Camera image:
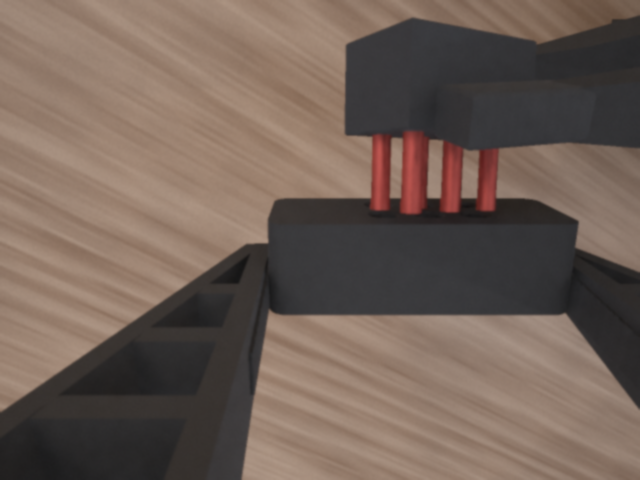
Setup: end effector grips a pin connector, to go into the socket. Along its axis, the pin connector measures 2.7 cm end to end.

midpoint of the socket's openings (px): [424, 209]
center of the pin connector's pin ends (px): [433, 209]
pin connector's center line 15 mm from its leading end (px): [436, 118]
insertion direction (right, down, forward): [0.00, 0.96, 0.28]
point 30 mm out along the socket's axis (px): [435, 32]
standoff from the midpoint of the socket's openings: 1.6 mm
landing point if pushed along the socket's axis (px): [432, 218]
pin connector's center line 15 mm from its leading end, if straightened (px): [439, 117]
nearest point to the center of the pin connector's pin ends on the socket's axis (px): [425, 200]
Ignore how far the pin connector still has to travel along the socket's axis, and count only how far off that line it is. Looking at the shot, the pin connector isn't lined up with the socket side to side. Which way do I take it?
Left
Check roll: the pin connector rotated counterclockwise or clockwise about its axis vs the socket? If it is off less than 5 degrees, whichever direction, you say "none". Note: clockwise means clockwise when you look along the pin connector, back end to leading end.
counterclockwise
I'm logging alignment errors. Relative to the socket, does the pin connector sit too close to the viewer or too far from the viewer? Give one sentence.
It sits too close to the viewer.
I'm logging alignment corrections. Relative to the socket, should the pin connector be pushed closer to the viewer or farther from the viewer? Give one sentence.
It should be pushed farther from the viewer.
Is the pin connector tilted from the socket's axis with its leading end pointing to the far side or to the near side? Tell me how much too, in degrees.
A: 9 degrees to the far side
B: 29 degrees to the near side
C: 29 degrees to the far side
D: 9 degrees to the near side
D
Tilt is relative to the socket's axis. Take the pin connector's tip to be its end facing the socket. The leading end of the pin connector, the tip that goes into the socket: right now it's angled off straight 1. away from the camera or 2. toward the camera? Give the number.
2
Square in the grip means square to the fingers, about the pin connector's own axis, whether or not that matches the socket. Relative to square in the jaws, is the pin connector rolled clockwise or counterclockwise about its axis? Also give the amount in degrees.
counterclockwise, 12 degrees
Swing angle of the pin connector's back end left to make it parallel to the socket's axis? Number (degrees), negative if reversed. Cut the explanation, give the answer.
-1
